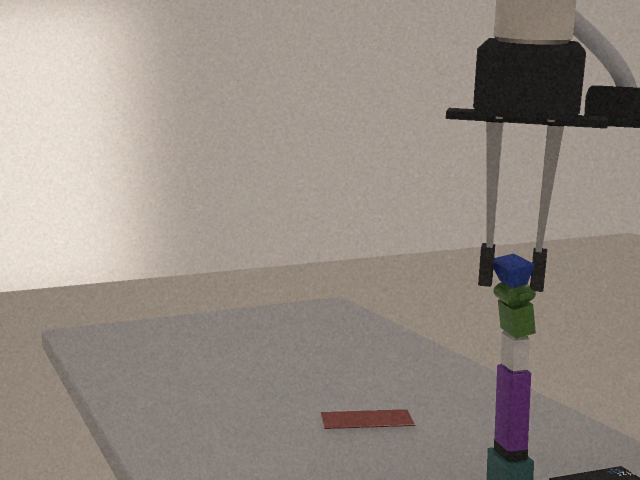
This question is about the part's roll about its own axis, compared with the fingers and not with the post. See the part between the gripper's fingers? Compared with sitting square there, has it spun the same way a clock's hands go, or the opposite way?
It has spun the opposite way to a clock's hands, by 30°.
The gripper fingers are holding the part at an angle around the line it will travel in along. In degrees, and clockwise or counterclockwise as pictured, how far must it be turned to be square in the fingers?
30 degrees, clockwise
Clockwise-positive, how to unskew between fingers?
+30°
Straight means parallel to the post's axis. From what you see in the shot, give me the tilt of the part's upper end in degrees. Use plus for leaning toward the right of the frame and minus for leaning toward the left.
-7°
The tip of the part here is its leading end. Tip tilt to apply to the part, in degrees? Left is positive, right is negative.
+7°
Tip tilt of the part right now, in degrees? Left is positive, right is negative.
-7°
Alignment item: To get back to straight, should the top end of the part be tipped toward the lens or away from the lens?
The top end should be tipped 7° away from the lens.
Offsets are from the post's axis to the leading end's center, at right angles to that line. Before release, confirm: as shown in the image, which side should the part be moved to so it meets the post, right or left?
Left
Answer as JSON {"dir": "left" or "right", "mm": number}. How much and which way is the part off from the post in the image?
{"dir": "right", "mm": 2}
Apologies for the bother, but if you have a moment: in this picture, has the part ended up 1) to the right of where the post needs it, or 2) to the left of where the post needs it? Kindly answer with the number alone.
1
